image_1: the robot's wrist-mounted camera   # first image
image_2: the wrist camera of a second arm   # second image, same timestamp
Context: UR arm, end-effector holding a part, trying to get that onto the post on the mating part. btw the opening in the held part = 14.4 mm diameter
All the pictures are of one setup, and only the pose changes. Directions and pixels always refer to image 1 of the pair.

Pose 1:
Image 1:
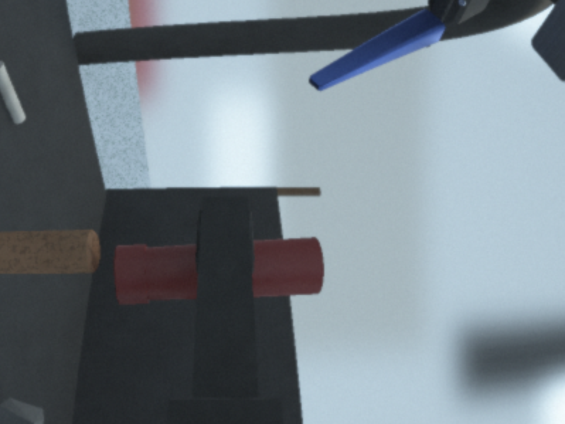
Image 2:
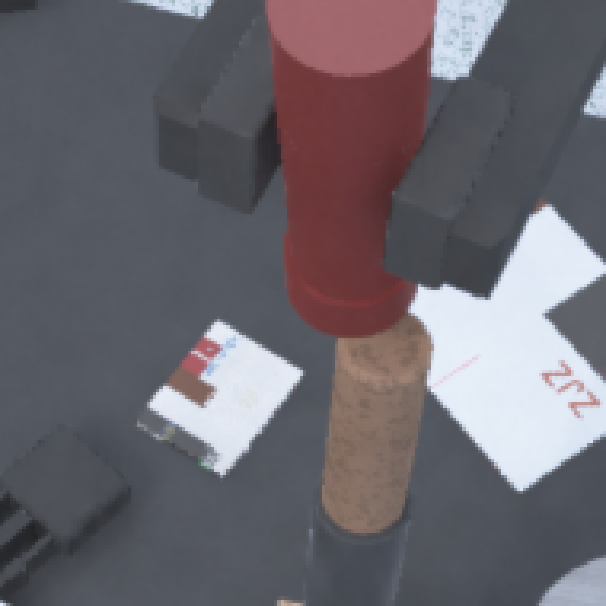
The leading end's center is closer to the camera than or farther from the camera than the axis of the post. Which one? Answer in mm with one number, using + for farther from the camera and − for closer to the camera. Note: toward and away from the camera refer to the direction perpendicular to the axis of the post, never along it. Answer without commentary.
3
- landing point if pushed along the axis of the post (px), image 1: (97, 275)

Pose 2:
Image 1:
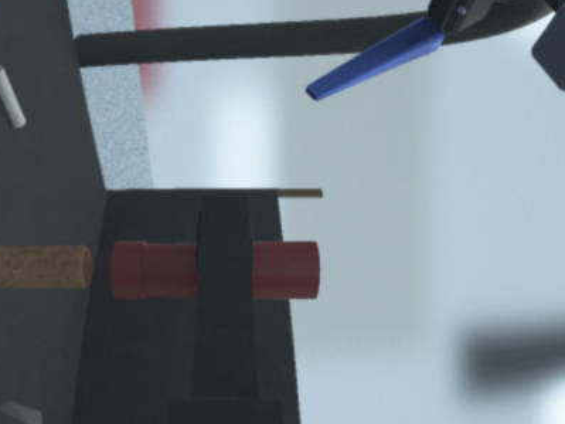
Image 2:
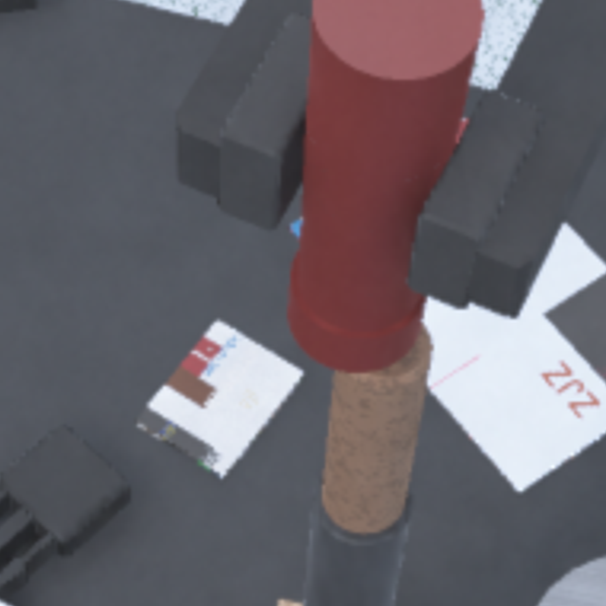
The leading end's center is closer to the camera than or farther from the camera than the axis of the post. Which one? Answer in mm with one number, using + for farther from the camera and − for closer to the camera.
5
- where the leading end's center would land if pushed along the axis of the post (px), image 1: (91, 269)

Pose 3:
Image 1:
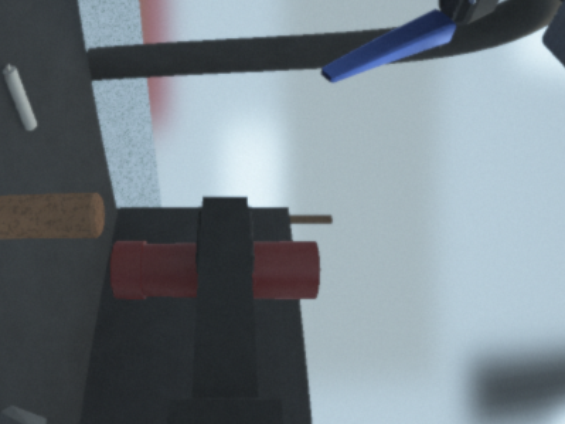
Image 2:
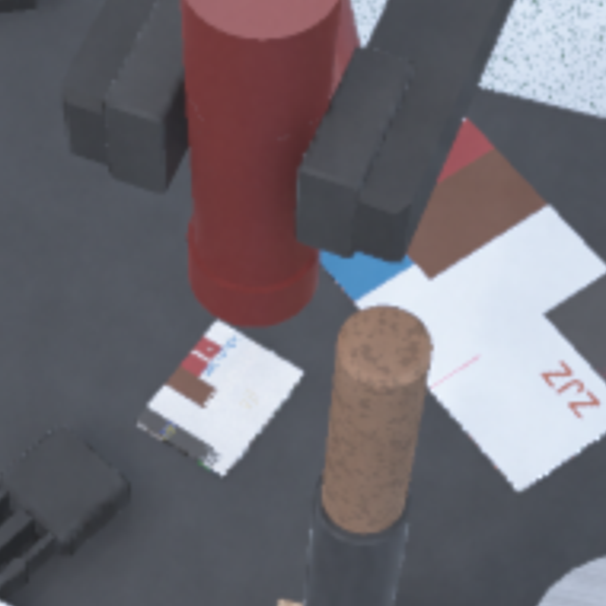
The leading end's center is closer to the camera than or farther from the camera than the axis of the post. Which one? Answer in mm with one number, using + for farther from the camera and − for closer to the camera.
12
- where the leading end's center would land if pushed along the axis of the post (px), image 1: (109, 269)
